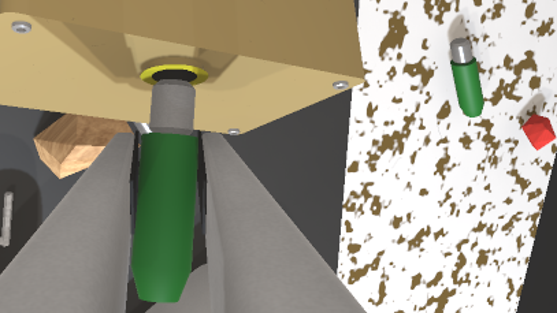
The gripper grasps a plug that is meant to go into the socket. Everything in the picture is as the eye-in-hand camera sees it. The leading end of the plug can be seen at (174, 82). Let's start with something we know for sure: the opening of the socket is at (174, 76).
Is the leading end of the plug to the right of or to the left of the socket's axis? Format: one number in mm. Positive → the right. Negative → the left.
0.0
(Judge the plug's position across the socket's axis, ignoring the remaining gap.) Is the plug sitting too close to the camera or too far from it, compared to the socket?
Too far
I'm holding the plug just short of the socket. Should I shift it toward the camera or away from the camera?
I should shift it toward the camera.
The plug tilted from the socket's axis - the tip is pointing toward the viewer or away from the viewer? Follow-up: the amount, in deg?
Toward, 8 deg
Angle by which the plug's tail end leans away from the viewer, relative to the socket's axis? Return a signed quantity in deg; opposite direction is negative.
+8
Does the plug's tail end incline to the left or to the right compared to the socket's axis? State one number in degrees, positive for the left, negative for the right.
+4
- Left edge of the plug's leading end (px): (159, 81)
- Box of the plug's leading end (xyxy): [159, 79, 189, 85]
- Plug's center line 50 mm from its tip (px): (159, 289)
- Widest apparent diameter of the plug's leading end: 30 px
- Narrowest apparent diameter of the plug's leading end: 6 px
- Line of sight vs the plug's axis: 79 deg
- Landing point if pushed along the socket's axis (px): (174, 79)
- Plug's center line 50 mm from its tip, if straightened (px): (175, 291)
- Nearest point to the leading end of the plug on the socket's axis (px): (174, 79)
